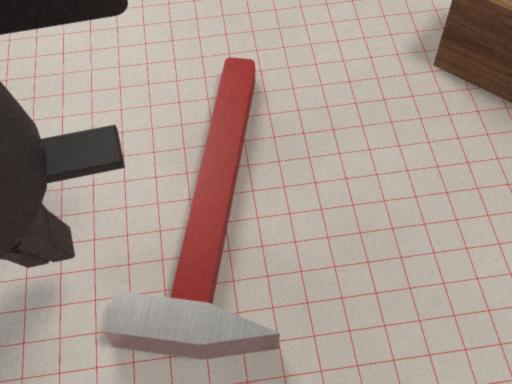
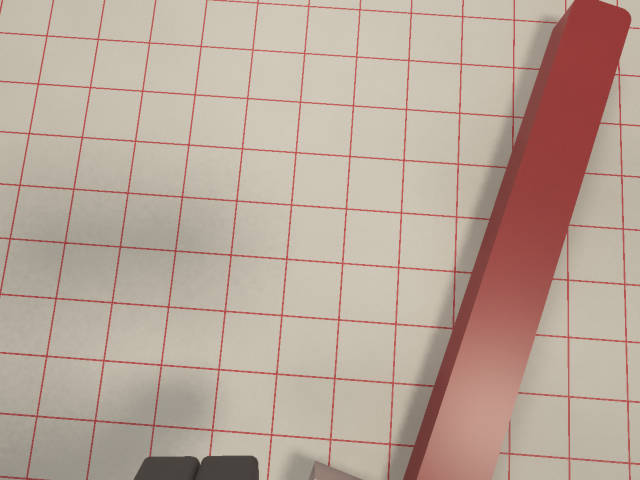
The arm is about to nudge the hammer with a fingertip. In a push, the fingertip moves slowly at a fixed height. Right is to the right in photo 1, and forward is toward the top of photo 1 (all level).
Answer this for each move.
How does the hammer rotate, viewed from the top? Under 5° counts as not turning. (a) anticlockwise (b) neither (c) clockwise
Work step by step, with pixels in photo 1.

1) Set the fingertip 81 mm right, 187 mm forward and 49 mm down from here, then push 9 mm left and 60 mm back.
Center of mass: [184, 307]
Path: [247, 19] to [231, 92]
The line of the push goes through the center of mass.
That leaves almost no lever to turn it.
Answer: b
